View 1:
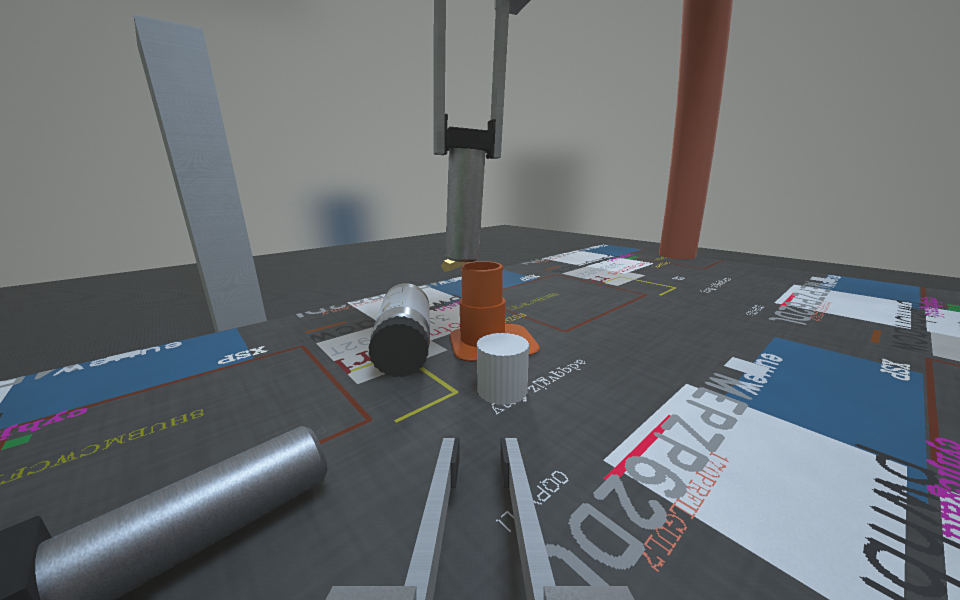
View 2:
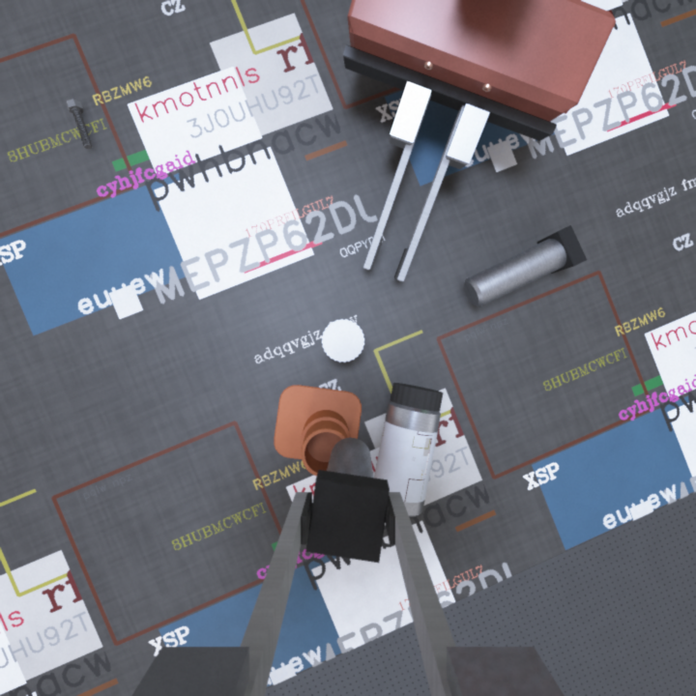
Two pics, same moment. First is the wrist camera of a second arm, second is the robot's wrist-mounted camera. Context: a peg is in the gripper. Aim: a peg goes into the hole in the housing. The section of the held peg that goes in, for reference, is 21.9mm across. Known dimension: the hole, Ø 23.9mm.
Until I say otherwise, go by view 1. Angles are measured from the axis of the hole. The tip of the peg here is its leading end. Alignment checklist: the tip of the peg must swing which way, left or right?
right

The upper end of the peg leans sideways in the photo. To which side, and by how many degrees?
Right, 4°

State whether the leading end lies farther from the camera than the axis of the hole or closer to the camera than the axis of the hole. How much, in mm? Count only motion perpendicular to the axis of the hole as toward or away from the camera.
Closer, 3.5 mm

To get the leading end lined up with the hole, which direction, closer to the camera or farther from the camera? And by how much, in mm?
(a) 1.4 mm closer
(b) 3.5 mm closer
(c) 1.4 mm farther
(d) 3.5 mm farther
d

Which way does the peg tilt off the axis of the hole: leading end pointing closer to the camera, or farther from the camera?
Closer

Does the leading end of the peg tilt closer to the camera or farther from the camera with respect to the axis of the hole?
Closer
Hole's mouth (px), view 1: (481, 265)
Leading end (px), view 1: (461, 259)
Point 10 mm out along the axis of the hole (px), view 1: (481, 250)
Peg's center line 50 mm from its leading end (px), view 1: (465, 178)
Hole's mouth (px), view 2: (325, 453)
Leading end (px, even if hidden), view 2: (350, 456)
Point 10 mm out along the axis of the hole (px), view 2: (325, 458)
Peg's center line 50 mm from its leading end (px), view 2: (348, 491)
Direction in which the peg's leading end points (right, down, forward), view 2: [0.02, 0.00, 1.00]
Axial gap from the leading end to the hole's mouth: 5.2 mm
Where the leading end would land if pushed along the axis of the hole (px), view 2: (350, 453)
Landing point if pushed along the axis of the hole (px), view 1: (462, 267)

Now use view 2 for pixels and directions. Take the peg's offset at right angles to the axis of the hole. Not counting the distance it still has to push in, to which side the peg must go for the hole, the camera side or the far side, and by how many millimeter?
To the camera side, 2.1 mm.
